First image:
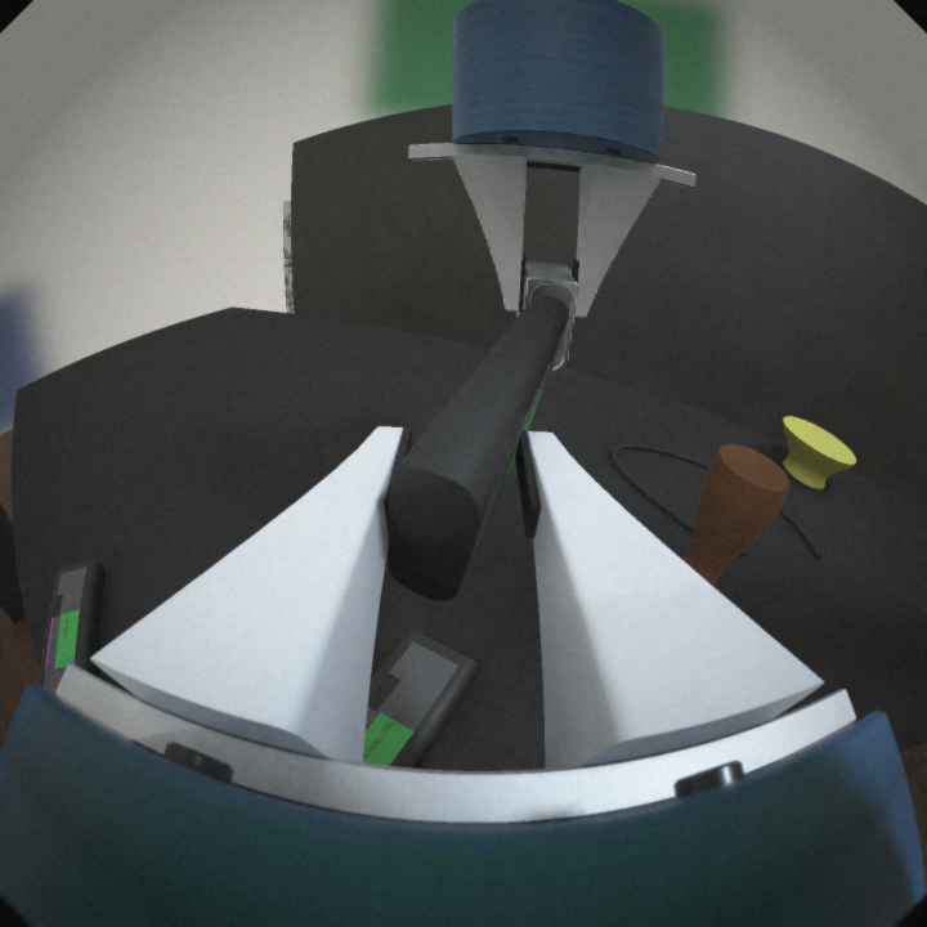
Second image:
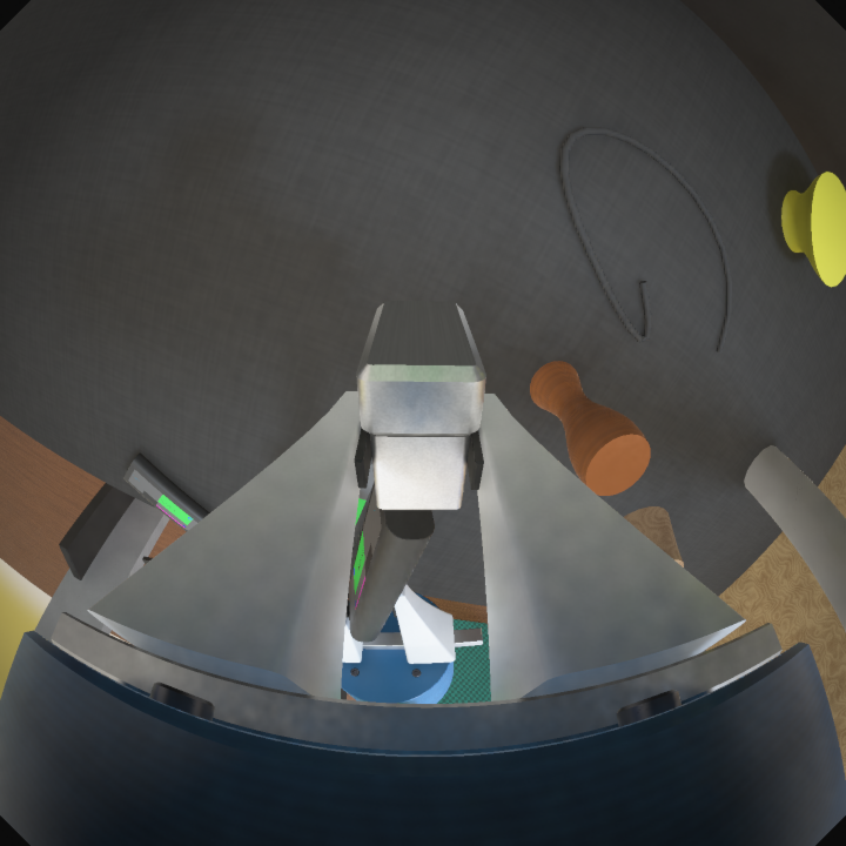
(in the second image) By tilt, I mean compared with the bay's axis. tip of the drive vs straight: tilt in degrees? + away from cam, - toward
-2°

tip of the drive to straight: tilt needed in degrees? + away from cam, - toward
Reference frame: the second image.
+2°

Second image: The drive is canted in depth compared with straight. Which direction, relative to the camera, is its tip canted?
Toward the camera

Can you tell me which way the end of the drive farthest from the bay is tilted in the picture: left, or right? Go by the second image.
Left

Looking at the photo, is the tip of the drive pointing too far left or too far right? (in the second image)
It's pointing too far right.

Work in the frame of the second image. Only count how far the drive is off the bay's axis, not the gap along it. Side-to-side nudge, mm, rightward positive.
4 mm

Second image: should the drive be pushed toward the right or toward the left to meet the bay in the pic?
toward the right

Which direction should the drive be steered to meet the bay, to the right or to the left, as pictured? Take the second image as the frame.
It should be steered to the right.
